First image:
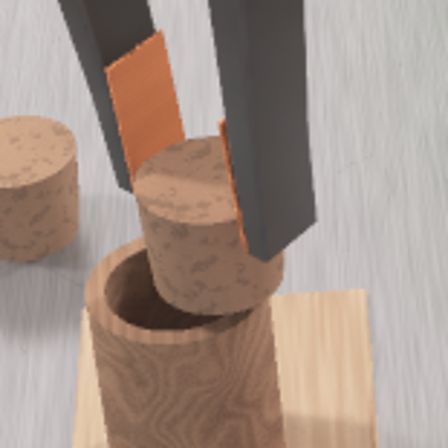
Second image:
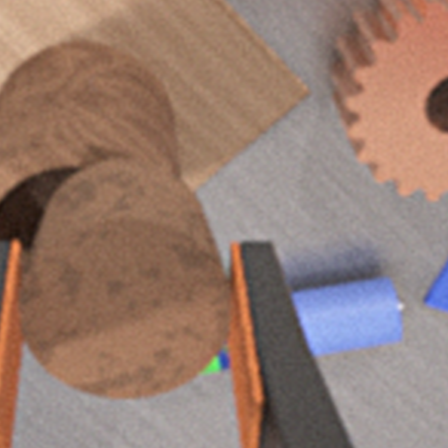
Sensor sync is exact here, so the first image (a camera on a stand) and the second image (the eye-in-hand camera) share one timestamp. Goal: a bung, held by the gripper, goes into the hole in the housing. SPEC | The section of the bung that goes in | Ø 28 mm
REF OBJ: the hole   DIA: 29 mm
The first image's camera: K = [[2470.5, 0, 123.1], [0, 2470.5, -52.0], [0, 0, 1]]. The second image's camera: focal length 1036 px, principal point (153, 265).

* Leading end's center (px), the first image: (219, 274)
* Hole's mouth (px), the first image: (176, 285)
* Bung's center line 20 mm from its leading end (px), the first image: (210, 191)
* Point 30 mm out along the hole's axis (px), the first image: (160, 162)
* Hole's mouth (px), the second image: (74, 246)
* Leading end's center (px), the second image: (125, 233)
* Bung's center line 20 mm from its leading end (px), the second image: (125, 301)
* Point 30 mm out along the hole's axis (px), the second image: (66, 357)
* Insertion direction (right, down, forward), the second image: [-0.03, -0.52, 0.85]
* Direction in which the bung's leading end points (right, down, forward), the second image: [-0.03, -0.50, 0.86]
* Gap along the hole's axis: 4 mm
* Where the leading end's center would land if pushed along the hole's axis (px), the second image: (125, 222)
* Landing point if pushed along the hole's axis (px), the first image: (220, 289)

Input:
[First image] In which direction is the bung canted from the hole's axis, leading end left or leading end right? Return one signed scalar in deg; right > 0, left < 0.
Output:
-1

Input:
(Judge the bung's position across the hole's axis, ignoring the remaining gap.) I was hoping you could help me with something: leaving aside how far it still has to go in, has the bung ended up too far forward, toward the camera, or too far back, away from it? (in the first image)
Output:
forward
